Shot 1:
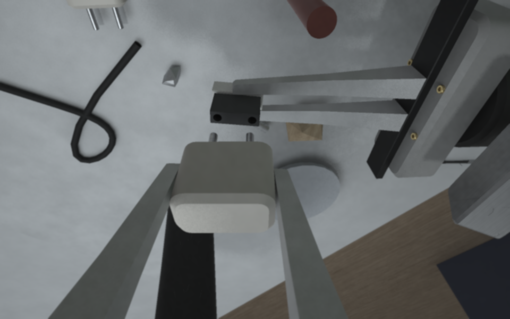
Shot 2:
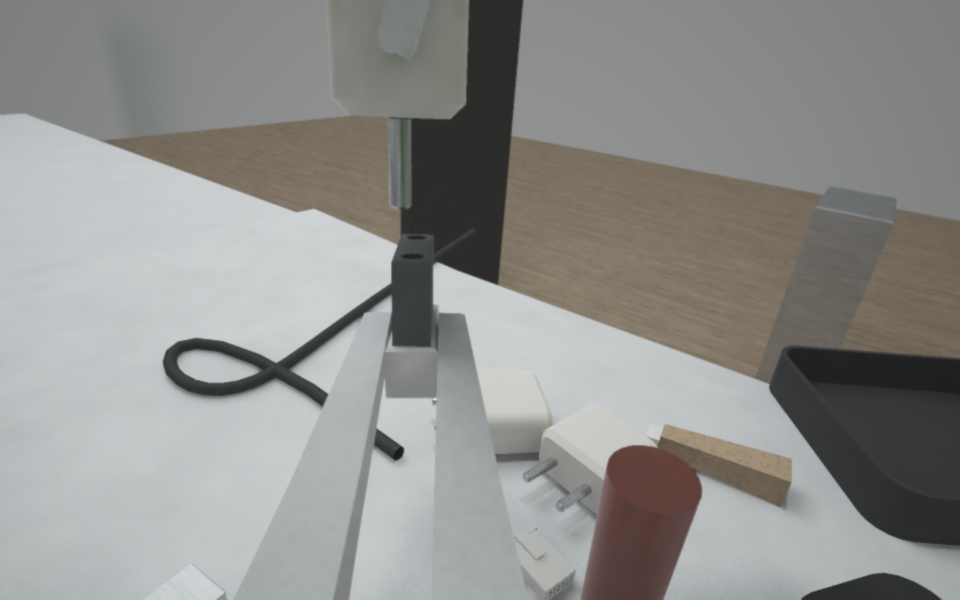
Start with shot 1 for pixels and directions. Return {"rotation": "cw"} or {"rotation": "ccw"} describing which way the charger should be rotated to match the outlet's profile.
{"rotation": "cw"}
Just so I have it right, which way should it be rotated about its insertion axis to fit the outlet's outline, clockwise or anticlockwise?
Clockwise
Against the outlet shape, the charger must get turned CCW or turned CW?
CW
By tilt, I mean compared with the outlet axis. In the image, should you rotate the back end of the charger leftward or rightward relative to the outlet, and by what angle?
Leftward, 2°
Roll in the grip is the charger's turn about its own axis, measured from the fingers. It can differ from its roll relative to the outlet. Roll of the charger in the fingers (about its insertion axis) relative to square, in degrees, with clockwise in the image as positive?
-4°
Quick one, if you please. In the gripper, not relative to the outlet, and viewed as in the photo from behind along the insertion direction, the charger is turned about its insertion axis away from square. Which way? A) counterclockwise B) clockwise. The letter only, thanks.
A
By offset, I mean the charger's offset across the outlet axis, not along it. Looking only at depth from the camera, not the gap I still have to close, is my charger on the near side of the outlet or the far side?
It's on the far side.
